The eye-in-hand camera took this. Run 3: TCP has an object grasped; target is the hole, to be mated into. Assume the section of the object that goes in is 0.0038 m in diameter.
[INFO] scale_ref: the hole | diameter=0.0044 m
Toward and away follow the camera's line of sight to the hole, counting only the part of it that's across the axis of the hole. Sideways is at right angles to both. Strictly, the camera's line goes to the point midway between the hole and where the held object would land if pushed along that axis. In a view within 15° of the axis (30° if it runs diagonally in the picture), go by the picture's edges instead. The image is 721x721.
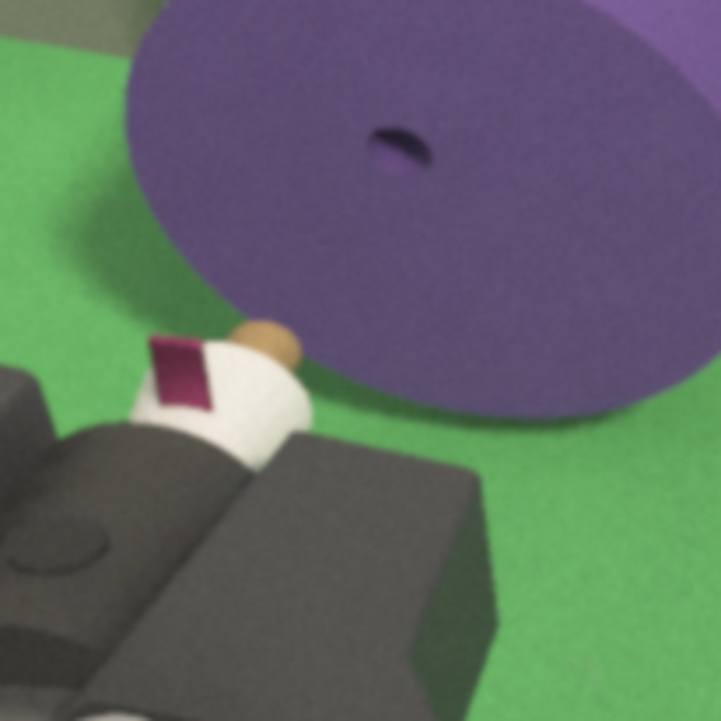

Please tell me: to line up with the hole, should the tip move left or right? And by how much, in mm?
1.4 mm right
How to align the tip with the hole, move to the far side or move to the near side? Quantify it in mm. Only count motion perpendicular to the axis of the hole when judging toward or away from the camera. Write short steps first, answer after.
Tip at (267, 346), hole at (399, 152)
Gap along the axis ≈ 25.8 mm
Pushed straight in, it lands at (394, 115)
Its miss has a component of 30.9 px to the near side
Scale that way ≈ 10.57 px/mm
Offset = 30.9 / 10.57 = 2.9 mm
So: 2.9 mm to the far side
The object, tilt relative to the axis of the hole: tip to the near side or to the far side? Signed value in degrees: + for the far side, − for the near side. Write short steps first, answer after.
If it were straight, the object would be seen about 47° from end-on
It's seen about 38° from end-on
Its rear end leans 47 - 38 = 9° to the near side, so its tip points to the far side
So: 9
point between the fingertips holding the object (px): (188, 490)
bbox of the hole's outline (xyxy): [366, 127, 432, 176]
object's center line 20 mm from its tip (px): (133, 547)
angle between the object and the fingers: 14°
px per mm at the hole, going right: 15.9
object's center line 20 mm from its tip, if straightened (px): (133, 588)
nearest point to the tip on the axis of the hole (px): (275, 385)
